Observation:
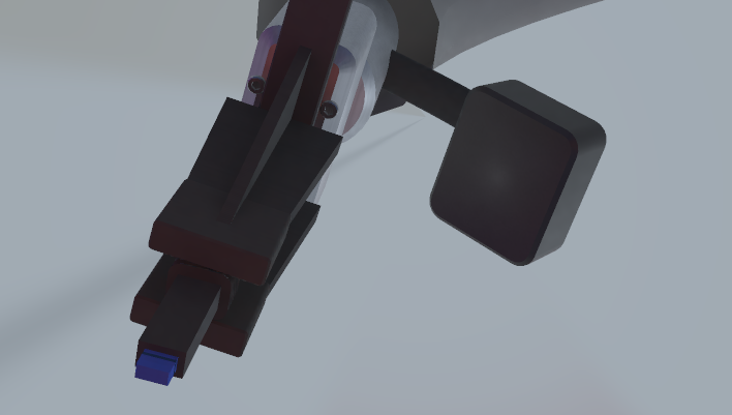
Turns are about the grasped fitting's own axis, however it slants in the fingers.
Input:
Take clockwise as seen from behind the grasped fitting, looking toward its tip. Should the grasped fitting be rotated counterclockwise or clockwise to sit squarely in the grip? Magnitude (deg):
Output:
5° counterclockwise
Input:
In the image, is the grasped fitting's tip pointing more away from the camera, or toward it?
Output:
Toward
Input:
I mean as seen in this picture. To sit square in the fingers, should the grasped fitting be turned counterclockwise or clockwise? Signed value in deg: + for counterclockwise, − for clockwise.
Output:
-5
